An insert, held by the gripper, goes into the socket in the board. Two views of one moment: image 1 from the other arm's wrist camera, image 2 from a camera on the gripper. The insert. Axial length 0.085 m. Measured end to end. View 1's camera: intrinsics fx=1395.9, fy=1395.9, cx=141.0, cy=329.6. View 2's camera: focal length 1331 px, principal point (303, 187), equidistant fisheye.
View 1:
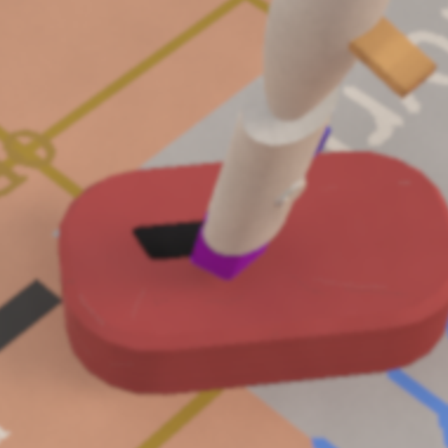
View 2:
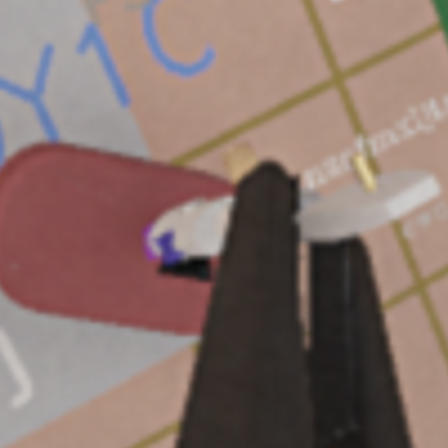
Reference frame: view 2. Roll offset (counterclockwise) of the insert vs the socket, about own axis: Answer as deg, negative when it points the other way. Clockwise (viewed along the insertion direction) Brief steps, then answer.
Across its tip, its midline runs from (159, 220) to (172, 247)
Matched to the socket, that would run from (168, 219) to (163, 248)
So it's rolled about 37° counterclockwise
Answer: 37

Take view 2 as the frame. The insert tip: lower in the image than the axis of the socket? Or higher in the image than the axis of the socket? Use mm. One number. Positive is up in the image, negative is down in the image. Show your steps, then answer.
Tip at (166, 233), socket at (187, 262)
Gap along the axis ≈ 2.5 mm
Pushed straight in, it lands at (161, 230)
Its miss has a component of 35.1 px up in the image
Scale that way ≈ 6.27 px/mm
Offset = 35.1 / 6.27 = 5.6 mm
Answer: 5.6

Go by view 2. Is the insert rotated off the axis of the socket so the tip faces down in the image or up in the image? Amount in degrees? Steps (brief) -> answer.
Tip at (166, 233)
50 mm back along its center line: (281, 217)
If it were straight, that would be at (290, 327)
The difference has a component of 106.8 px up in the image
At about 8.22 px/mm, that's 106.8 / 8.22 = 13.0 mm
Its back end leans asin(13.0 / 50) = 15° that way, so its tip points down in the image
Answer: down, 15°
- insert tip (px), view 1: (232, 252)
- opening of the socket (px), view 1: (175, 240)
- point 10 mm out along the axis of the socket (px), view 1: (177, 179)
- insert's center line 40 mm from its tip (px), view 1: (313, 43)
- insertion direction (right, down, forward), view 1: [0.00, 0.58, 0.81]
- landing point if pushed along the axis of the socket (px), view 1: (231, 266)

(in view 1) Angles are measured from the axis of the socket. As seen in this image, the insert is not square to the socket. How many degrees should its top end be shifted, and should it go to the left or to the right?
7 degrees, to the left

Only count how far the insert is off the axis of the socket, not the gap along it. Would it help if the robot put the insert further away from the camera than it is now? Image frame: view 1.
Yes

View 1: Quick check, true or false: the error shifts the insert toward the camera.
True
